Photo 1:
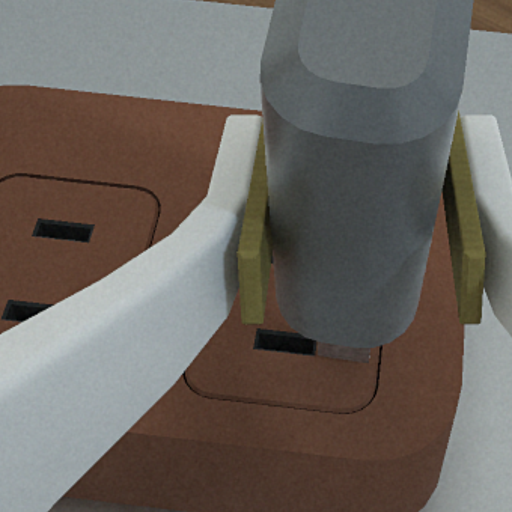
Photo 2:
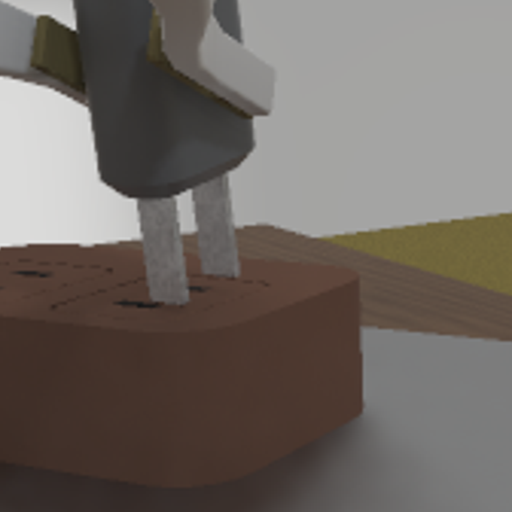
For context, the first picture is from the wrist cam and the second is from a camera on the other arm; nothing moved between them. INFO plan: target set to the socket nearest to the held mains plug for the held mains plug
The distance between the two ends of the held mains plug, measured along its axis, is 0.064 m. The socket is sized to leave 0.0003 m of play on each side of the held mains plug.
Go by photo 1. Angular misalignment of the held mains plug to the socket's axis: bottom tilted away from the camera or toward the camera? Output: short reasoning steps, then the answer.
If it were straight, the held mains plug would be seen about 31° from end-on
It's seen about 23° from end-on
Its rear end leans 31 - 23 = 8° toward the camera, so its bottom points away from the camera
=> Away
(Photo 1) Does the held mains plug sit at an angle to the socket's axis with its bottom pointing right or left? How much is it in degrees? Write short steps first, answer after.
Bottom at (351, 307)
50 mm back along its center line: (368, 81)
If it were straight, that would be at (374, 21)
The difference has a component of 4.9 px left
At about 11.21 px/mm, that's 4.9 / 11.21 = 0.4 mm
Its rear end leans asin(0.4 / 50) = 0° that way
=> 0 degrees
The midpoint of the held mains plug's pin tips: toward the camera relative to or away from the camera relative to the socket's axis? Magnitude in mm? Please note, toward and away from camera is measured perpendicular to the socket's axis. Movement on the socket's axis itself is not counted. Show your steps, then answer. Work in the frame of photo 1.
Photo 1: bottom at (351, 307), socket at (293, 298)
Photo 2: bottom at (196, 289), socket at (162, 296)
Let g be the gap along the axis, d the offset away from photo 1's camera, and s the offset to the right in photo 1
s ≈ 7.5 mm
In photo 1 it looks -1.2 mm out along the axis: 0.52 g + 0.85 d - 0.04 s = -1.2
In photo 2 it looks 0.7 mm out along the axis: 0.98 g + 0.17 d - 0.11 s = 0.7
Solving: g = 1.9 mm, d = -2.2 mm
=> Toward, 2.2 mm
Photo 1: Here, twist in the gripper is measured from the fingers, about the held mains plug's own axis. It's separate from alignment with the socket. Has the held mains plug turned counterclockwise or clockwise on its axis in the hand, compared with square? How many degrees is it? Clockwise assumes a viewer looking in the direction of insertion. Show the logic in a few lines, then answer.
Across its bottom, its midline runs from (327, 303) to (376, 310)
Square in the fingers, that would run from (326, 306) to (376, 307)
So it's rolled about 8° clockwise
=> Clockwise, 8 degrees
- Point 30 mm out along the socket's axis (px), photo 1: (292, 151)
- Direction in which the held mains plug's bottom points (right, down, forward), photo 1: [-0.04, 0.54, 0.84]
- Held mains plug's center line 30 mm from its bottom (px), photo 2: (170, 99)
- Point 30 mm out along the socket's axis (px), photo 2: (152, 106)
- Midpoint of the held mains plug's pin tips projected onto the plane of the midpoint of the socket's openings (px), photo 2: (197, 302)
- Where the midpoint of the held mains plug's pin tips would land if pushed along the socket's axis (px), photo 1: (351, 315)
